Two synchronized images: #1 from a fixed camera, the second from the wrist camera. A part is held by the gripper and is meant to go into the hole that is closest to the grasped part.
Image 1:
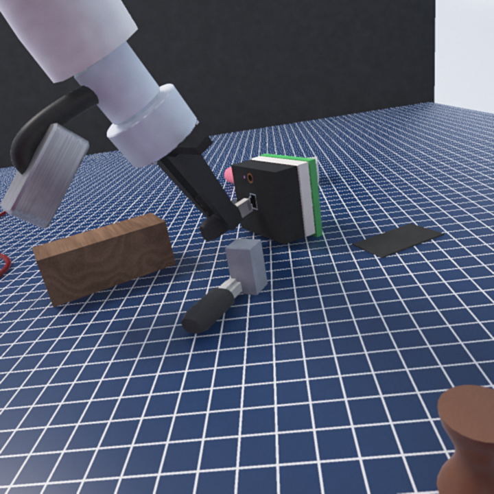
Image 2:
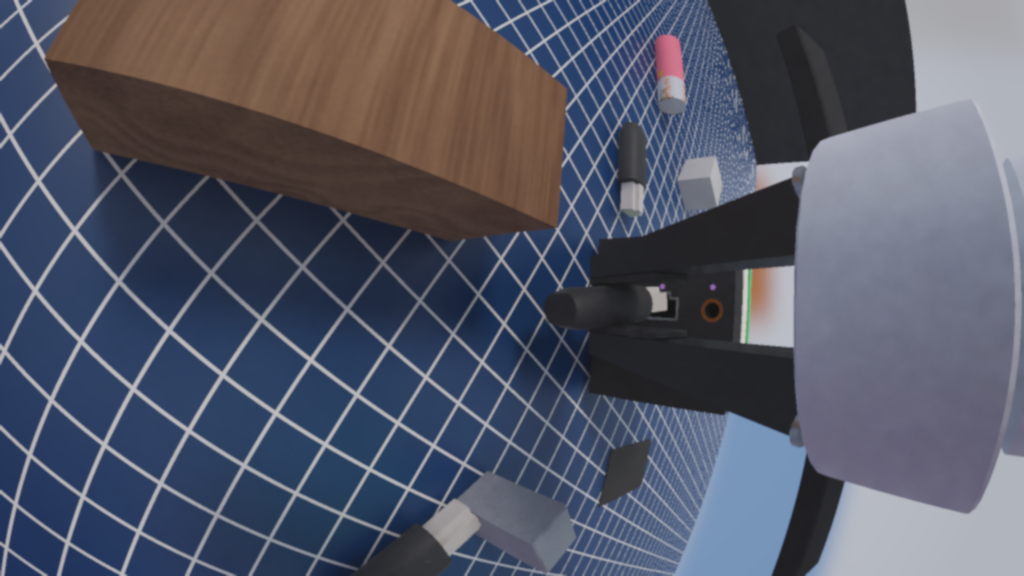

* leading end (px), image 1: (248, 204)
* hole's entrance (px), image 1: (253, 201)
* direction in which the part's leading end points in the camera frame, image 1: [0.71, -0.52, 0.47]
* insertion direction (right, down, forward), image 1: [0.83, -0.32, 0.45]
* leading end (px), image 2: (654, 301)
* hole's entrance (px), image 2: (661, 308)
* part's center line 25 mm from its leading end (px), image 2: (615, 304)
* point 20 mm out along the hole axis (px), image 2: (642, 305)
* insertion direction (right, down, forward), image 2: [0.68, 0.09, 0.73]
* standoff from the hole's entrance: 3.9 mm
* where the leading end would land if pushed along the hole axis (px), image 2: (657, 302)
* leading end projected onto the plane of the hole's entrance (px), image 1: (252, 203)

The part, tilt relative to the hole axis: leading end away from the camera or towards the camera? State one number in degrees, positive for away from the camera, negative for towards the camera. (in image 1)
+3.6

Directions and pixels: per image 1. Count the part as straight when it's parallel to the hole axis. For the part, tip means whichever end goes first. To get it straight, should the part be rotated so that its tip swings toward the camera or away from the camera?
Toward the camera

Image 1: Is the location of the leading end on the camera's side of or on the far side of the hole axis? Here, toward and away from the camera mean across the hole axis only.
far side

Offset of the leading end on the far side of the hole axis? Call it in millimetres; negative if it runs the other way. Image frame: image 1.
+2.9

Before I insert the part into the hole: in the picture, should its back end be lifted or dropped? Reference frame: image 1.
Lifted
